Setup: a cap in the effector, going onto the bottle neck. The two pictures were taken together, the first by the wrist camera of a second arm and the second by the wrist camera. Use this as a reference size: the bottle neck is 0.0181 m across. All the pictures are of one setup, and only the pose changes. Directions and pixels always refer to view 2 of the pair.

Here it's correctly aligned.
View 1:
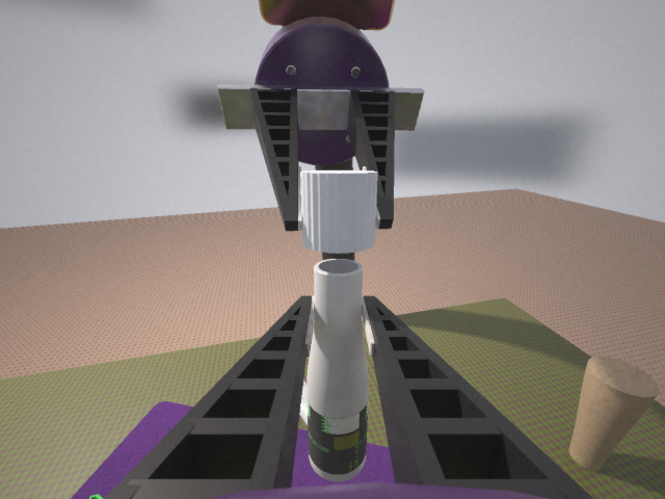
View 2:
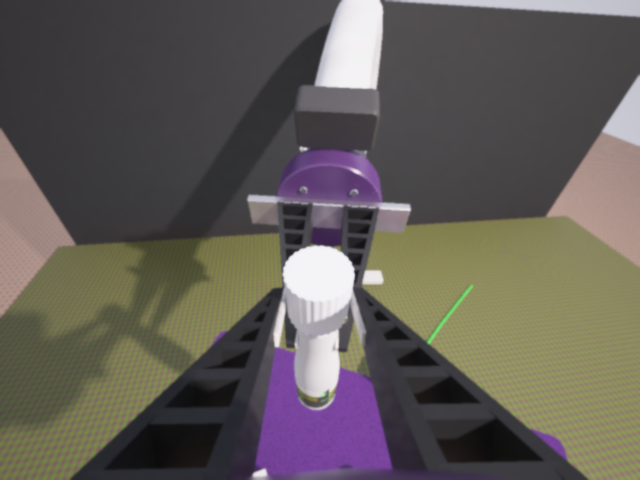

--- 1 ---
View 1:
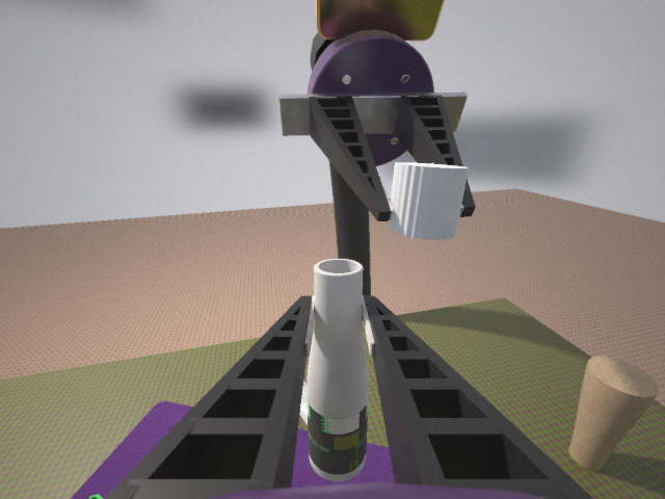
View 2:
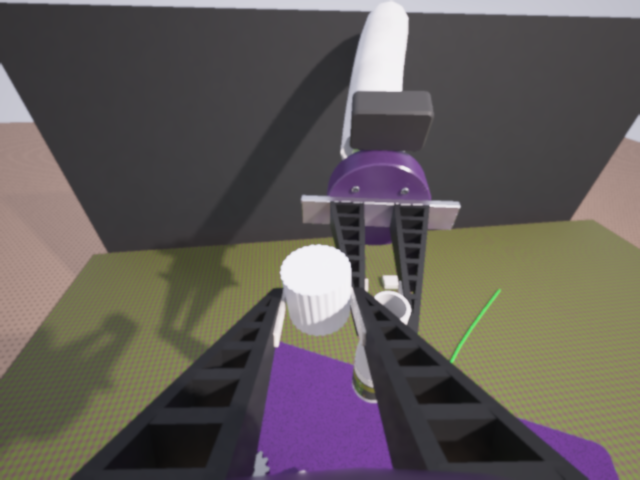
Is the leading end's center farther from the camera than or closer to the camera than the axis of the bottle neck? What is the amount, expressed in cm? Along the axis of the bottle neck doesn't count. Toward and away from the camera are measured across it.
1.48 cm closer
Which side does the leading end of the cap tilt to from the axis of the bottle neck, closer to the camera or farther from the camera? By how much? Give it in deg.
2° closer

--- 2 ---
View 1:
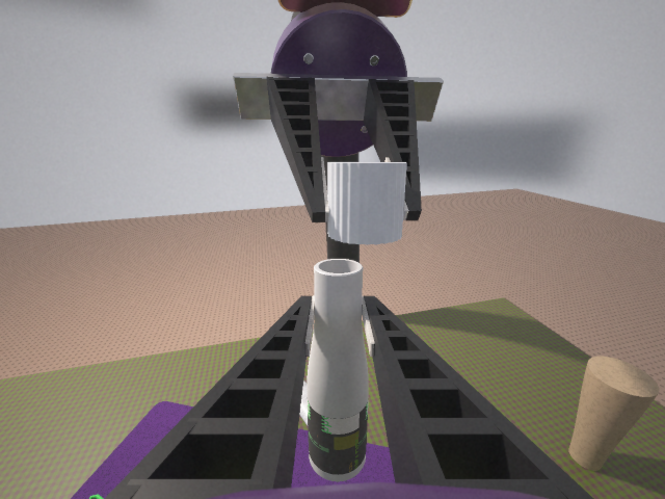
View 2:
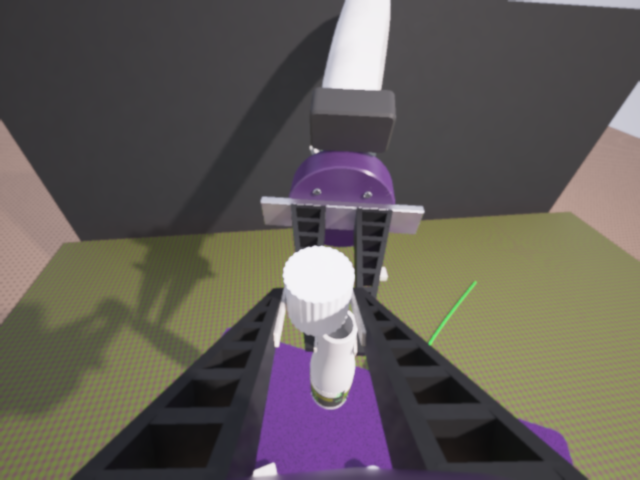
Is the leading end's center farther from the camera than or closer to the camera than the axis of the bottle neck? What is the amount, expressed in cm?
0.05 cm farther
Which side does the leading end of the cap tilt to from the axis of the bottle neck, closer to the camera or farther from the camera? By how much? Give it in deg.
0°

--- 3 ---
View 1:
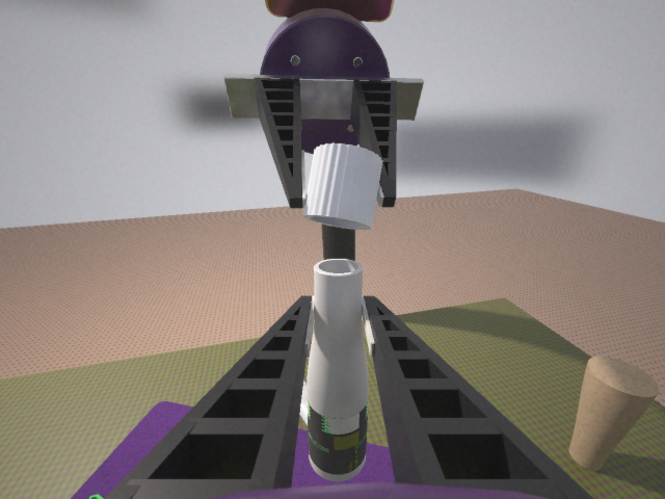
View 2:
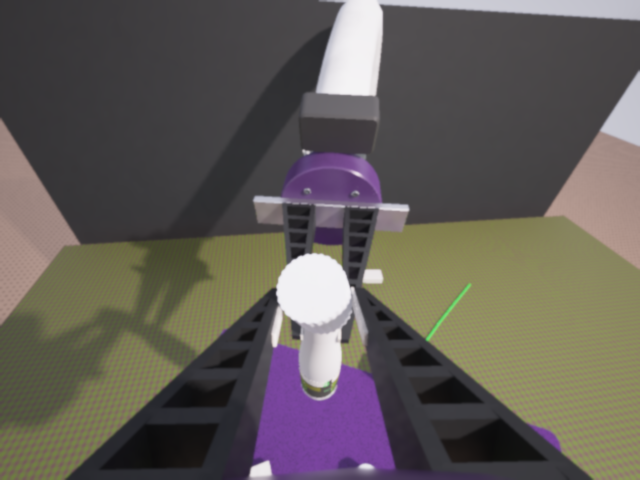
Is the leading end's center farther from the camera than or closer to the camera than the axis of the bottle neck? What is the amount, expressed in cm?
0.52 cm closer
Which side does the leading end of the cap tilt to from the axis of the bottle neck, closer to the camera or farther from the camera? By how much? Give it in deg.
19° farther
